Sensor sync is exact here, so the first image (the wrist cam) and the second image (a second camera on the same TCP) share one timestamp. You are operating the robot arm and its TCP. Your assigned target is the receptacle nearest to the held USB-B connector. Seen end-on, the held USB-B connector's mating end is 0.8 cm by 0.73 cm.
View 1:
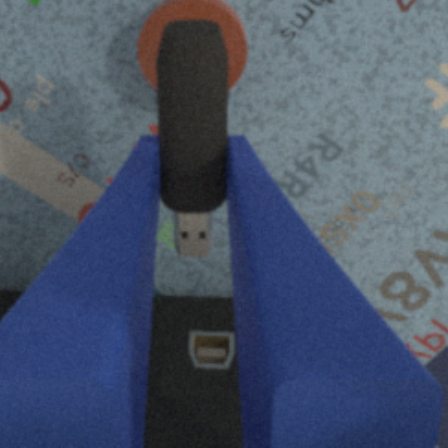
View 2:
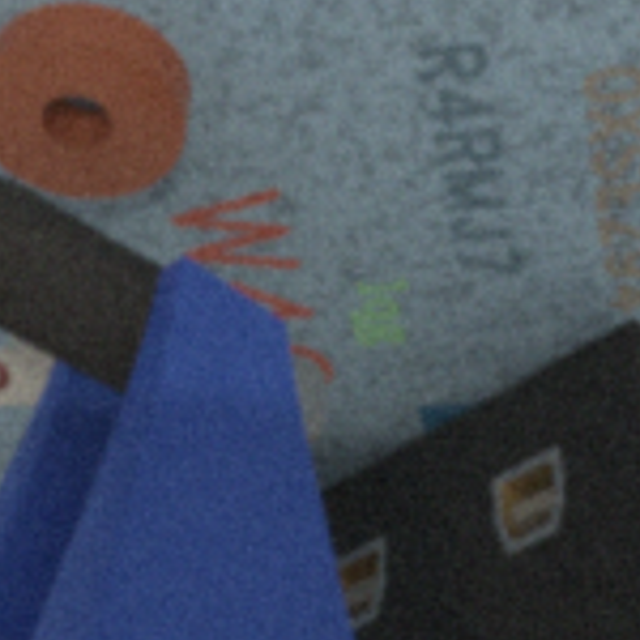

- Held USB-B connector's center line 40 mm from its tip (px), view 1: (192, 69)
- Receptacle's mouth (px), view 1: (211, 349)
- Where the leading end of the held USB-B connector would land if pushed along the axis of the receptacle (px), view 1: (193, 364)
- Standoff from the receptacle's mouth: 32 mm

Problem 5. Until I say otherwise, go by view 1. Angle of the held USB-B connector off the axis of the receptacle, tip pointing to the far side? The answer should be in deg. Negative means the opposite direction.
+3

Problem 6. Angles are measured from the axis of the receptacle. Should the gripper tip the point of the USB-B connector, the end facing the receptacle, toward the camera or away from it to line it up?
Toward the camera
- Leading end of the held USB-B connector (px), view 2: (302, 419)
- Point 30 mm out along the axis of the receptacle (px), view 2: (341, 378)
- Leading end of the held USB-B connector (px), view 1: (193, 244)
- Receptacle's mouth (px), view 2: (528, 501)
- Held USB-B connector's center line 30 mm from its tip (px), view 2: (79, 295)
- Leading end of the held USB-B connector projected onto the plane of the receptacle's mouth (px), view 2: (505, 549)

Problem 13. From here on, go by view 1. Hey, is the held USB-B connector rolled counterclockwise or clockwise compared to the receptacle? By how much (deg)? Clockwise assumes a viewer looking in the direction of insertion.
Counterclockwise, 2°

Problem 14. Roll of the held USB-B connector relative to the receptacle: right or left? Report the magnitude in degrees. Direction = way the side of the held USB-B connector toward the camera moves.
Right, 2°
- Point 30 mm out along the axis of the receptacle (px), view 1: (212, 239)

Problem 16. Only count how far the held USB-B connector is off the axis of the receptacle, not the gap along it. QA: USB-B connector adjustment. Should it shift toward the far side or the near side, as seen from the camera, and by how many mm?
Far side, 4 mm

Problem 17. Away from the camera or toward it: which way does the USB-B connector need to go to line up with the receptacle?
away

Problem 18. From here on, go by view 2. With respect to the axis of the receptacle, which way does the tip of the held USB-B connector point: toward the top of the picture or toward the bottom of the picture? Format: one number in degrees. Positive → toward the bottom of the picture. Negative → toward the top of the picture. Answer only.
-3

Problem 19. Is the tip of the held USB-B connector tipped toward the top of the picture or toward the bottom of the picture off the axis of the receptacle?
Up
